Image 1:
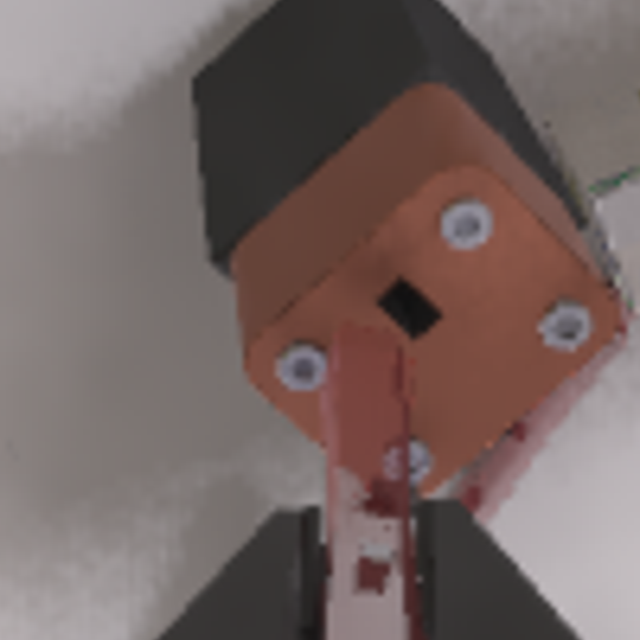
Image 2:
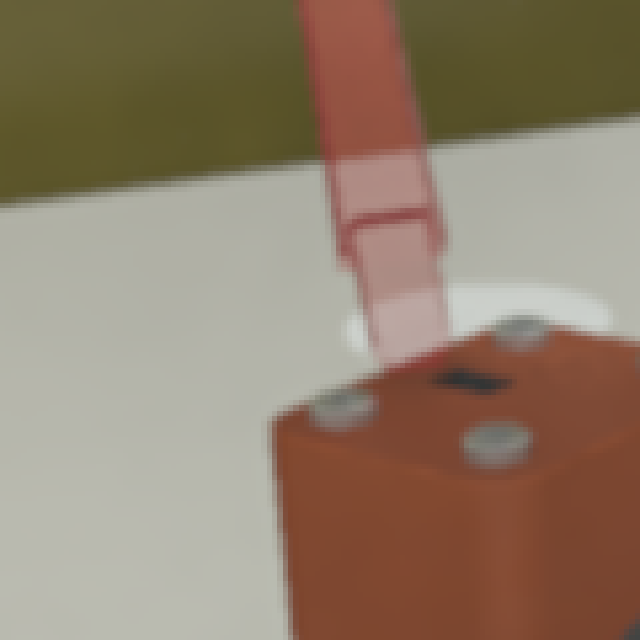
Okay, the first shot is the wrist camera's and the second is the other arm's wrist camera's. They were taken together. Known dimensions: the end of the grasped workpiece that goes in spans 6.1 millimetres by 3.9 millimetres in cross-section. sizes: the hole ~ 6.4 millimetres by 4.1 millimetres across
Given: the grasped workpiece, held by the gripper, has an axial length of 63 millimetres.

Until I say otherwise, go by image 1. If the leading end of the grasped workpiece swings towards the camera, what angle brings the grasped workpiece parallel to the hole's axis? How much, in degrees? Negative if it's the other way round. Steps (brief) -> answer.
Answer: Leading end at [366, 339]
50 mm back along its center line: [369, 607]
If it were straight, that would be at [440, 620]
The difference has a component of 29.5 px closer to the camera
At about 10.84 px/mm, that's 29.5 / 10.84 = 2.7 mm
Its back end leans asin(2.7 / 50) = 3° that way, so its leading end points farther from the camera
=> 3

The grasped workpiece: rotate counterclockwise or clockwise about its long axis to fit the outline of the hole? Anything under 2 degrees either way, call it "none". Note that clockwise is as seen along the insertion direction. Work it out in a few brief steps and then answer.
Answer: Across its leading end, its midline runs from [345, 335] to [387, 342]
Matched to the hole, that would run from [352, 324] to [381, 353]
So it's rolled about 37° counterclockwise
=> Clockwise

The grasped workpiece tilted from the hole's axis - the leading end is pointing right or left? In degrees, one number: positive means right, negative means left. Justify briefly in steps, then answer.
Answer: Leading end at [366, 339]
50 mm back along its center line: [369, 607]
If it were straight, that would be at [440, 620]
The difference has a component of 64.0 px left
At about 13.14 px/mm, that's 64.0 / 13.14 = 4.9 mm
Its back end leans asin(4.9 / 50) = 6° that way, so its leading end points right
=> 6

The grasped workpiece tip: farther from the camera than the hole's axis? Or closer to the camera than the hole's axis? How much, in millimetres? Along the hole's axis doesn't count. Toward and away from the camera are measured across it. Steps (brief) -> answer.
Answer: Image 1: leading end at [366, 339], hole at [408, 309]
Image 2: leading end at [416, 365], hole at [472, 382]
Let g be the gap along the axis, d the offset away from image 1's camera, and s the offset to the right in image 1
s ≈ -4.9 mm
In image 1 it looks 1.6 mm out along the axis: 0.43 g + 0.9 d + 0.03 s = 1.6
In image 2 it looks 1.6 mm out along the axis: 0.95 g - 0.31 d + 0.12 s = 1.6
Solving: g = 2.5 mm, d = 0.7 mm
=> Farther, 0.7 mm

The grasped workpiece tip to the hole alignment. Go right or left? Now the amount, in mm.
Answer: Right, 4.9 mm

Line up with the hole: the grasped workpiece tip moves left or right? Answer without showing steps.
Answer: Right
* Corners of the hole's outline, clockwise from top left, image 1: [372, 302], [403, 275], [445, 316], [414, 342]
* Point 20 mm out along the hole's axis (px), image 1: [437, 400]
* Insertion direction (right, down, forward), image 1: [-0.12, -0.51, 0.85]
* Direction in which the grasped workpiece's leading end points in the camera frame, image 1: [-0.01, -0.49, 0.87]
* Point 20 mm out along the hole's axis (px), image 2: [455, 139]
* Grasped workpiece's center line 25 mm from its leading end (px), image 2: [355, 54]
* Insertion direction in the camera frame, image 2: [0.01, 0.92, 0.39]
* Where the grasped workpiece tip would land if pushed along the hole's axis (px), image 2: [418, 394]
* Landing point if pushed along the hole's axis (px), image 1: [363, 328]
